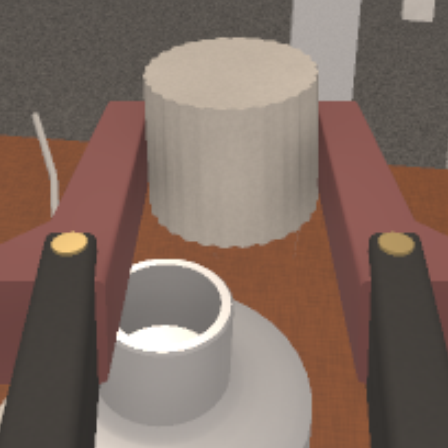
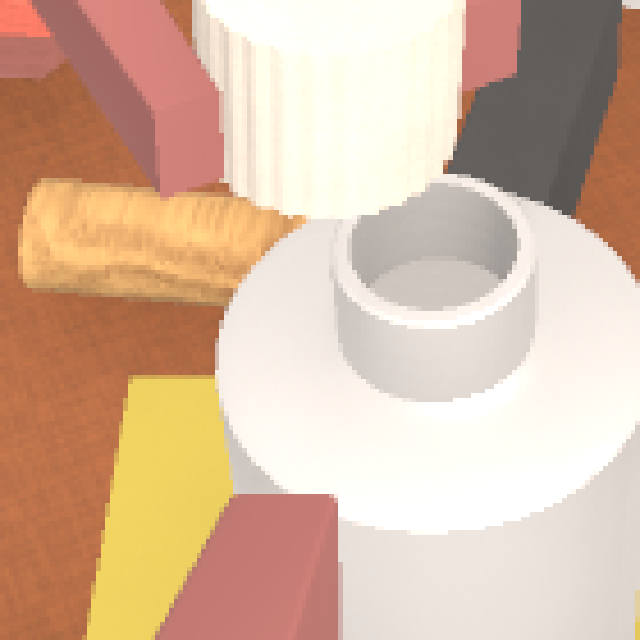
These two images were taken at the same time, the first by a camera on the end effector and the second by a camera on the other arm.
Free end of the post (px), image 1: x=165, y=301
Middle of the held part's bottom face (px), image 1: x=233, y=195
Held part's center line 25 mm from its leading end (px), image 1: x=231, y=76
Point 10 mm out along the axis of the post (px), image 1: x=166, y=259
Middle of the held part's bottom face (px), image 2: x=328, y=127
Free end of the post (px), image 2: x=433, y=244
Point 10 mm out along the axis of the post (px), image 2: x=431, y=195
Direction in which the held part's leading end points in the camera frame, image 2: [-0.09, 0.75, 0.65]
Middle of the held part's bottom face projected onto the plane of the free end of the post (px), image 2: x=340, y=268
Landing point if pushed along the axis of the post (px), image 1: x=227, y=313
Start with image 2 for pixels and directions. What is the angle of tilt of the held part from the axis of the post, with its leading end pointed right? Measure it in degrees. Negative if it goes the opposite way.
-4
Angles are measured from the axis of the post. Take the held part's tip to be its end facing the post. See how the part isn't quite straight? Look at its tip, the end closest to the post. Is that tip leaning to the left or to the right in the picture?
Left
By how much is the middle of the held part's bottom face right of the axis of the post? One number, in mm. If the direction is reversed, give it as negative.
-13
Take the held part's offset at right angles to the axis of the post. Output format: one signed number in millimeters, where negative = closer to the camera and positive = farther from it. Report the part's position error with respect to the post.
-3
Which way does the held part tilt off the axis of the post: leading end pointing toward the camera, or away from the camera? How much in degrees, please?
Toward, 1 deg
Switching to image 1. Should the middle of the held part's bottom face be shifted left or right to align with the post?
Left
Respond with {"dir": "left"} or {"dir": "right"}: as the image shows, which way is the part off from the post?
{"dir": "right"}
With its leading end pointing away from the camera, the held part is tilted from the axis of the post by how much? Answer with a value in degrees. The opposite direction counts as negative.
0
